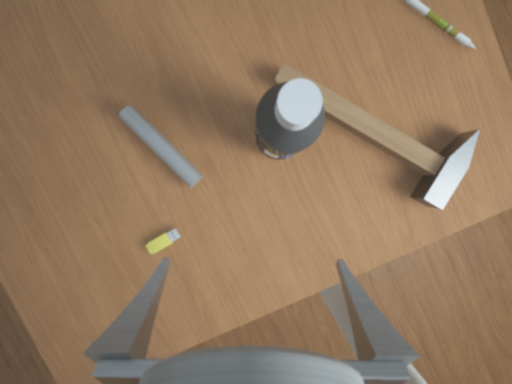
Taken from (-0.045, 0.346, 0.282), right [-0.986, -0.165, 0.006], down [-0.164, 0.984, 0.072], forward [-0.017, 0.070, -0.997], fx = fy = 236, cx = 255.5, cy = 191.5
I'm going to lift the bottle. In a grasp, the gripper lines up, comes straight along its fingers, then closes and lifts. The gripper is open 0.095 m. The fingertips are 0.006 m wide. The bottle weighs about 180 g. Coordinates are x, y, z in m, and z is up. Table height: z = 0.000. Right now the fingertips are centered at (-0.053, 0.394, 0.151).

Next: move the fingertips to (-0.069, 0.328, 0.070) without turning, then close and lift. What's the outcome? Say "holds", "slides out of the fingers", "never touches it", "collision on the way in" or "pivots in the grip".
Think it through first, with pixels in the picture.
Open fingertips: (230, 158) and (336, 159)
Their height above the table: 0.070 m
Way in: clear.
Between the pads: nothing. They close 0.002 m to the side of it.
Answer: never touches it
